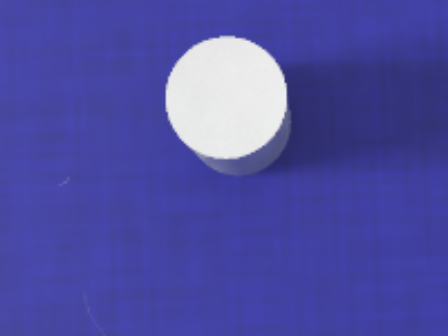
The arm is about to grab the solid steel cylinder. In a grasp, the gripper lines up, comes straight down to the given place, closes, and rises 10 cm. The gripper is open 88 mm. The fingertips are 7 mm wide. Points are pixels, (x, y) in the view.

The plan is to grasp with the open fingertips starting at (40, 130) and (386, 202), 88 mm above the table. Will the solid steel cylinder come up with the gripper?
No
